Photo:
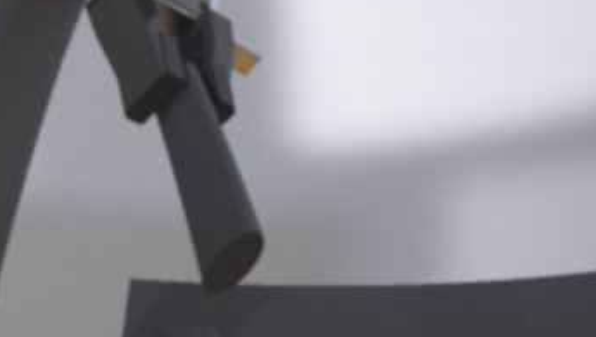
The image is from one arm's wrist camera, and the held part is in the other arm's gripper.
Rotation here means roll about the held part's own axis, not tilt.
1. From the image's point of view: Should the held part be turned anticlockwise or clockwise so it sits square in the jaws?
Clockwise
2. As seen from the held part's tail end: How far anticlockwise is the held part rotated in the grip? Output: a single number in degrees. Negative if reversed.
-17.2
